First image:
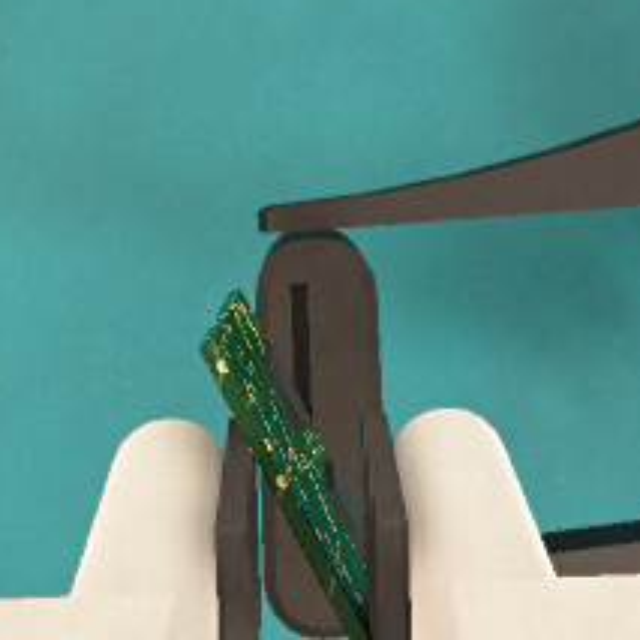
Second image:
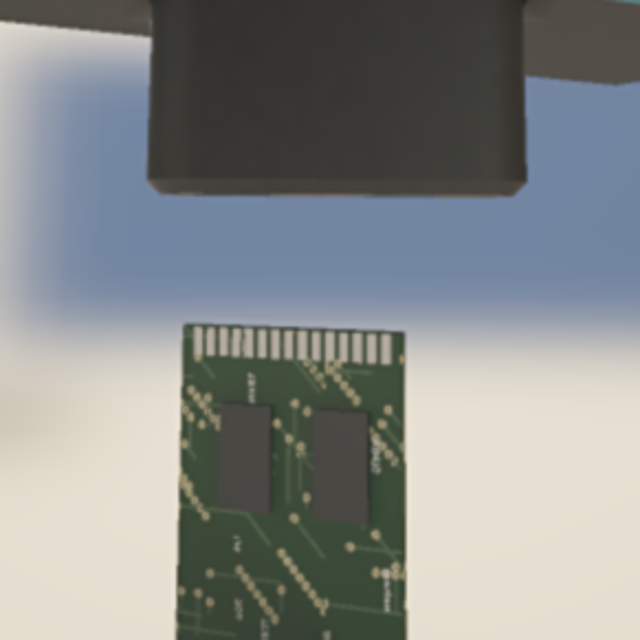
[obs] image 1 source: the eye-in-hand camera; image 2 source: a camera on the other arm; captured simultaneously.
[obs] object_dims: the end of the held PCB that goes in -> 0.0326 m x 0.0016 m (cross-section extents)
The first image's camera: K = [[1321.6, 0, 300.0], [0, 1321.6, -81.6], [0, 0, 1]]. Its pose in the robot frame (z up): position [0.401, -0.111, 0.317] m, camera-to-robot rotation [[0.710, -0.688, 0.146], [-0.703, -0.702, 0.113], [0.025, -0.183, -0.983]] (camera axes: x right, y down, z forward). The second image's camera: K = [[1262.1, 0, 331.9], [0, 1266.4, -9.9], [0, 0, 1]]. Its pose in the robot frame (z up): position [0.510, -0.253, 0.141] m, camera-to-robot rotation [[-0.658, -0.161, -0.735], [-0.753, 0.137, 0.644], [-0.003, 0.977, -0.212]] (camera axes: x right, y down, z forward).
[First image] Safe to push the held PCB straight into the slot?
Not yet. Turn the held PCB 26.9 degrees clockwise, as seen from its back end. Move the held PCB 0.6 mm to the right and 3.0 mm toward the bottom of the picture. Then slide it straight in.
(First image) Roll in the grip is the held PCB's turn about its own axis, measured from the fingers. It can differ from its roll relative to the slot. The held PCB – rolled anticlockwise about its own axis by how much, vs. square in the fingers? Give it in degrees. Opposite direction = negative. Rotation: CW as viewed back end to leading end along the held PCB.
26.9
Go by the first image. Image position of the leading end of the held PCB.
[298, 412]
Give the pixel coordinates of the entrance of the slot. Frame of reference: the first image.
[303, 412]
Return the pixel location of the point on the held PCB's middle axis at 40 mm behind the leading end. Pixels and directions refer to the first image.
[298, 493]
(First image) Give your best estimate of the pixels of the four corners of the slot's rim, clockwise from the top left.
[290, 283], [307, 283], [316, 545], [299, 546]
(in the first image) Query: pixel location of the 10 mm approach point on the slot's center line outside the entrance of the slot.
[303, 426]
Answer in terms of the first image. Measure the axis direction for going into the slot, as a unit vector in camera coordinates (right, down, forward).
[0.00, 0.18, 0.98]
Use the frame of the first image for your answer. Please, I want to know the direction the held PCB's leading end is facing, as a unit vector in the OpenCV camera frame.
[0.00, 0.18, 0.98]
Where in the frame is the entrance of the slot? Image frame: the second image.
[313, 196]
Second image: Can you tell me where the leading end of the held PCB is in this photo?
[289, 327]
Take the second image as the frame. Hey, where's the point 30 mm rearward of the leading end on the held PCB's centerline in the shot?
[287, 567]
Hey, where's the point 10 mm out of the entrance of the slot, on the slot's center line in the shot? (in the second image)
[312, 272]
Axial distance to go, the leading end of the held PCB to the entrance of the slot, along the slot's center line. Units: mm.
17.2 mm
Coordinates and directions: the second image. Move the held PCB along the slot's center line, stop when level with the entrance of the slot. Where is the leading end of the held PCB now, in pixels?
[291, 196]
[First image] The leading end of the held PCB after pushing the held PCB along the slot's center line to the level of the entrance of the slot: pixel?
[298, 388]
